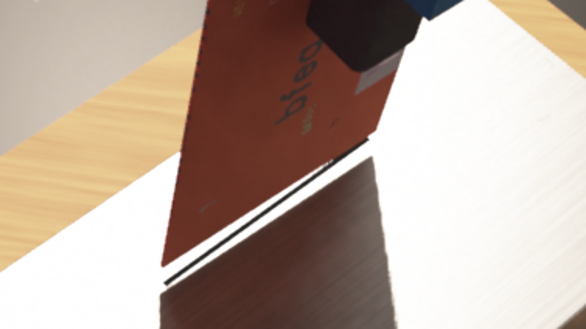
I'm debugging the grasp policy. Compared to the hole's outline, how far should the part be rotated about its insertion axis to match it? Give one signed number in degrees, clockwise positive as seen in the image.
-3°
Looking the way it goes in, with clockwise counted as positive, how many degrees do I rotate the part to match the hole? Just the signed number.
-3
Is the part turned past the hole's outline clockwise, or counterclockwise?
clockwise
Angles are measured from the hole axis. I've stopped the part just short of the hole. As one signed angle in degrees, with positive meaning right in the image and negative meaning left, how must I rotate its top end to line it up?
-2°
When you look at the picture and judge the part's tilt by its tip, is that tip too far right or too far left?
The tip is too far left.
